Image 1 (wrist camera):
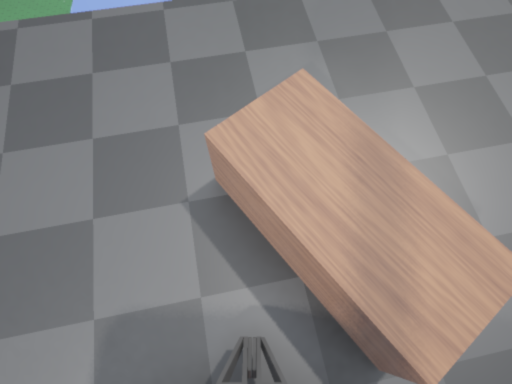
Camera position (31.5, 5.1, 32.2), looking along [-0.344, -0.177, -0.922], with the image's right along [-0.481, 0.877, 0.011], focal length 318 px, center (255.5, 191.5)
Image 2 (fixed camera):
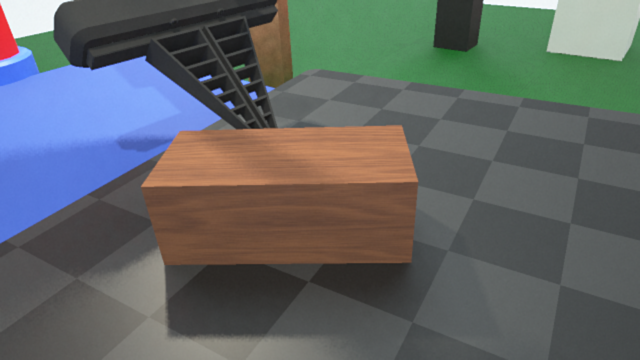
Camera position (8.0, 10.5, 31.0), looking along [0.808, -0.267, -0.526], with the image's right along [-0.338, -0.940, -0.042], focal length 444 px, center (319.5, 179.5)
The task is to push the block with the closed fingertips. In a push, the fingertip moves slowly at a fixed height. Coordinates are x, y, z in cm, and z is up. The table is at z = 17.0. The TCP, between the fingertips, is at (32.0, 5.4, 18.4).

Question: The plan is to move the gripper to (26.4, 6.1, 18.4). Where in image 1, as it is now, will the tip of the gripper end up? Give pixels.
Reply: (327, 229)

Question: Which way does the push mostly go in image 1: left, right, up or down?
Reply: up

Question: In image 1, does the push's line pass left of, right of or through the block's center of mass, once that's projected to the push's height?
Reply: Through it

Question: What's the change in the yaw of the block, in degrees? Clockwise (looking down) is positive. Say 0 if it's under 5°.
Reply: 0

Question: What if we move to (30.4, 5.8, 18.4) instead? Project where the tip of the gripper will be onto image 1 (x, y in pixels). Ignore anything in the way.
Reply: (280, 310)

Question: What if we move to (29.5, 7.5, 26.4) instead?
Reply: (428, 290)

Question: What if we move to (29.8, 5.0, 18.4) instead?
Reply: (271, 285)

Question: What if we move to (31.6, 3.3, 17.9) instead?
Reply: (214, 305)
